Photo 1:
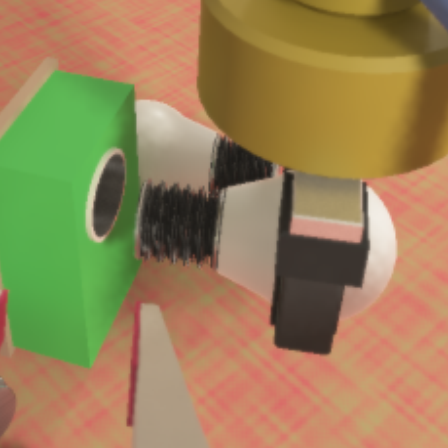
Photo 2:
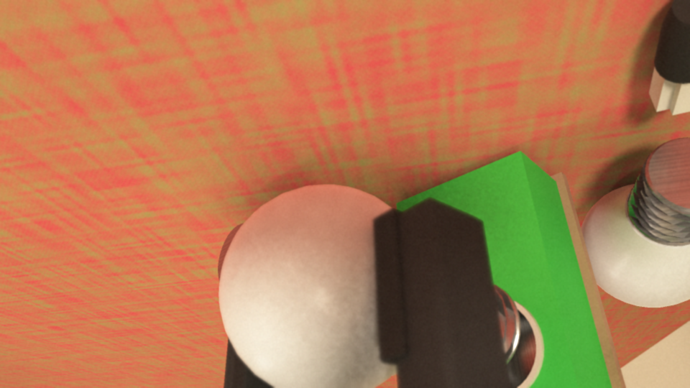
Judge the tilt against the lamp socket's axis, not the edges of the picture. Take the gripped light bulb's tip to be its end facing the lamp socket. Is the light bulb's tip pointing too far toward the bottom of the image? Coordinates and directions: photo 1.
Yes
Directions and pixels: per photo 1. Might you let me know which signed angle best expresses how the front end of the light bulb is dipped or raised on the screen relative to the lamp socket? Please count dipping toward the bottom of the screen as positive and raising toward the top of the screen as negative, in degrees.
+5°
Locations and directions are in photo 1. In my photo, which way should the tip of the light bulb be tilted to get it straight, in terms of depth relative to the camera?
Away from the camera
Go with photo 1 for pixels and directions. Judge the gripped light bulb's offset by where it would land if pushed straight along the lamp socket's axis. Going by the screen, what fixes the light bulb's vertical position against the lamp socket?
Bring it higher
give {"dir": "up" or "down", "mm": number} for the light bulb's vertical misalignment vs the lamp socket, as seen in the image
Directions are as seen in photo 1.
{"dir": "down", "mm": 4.8}
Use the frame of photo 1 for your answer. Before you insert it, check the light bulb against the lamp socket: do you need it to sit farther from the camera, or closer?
Farther
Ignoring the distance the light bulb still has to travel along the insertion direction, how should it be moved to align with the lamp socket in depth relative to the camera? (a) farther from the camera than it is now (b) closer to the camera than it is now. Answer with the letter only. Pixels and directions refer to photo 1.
a
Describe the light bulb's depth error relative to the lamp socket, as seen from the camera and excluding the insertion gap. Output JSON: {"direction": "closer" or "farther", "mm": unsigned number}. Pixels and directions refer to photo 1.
{"direction": "closer", "mm": 1.3}
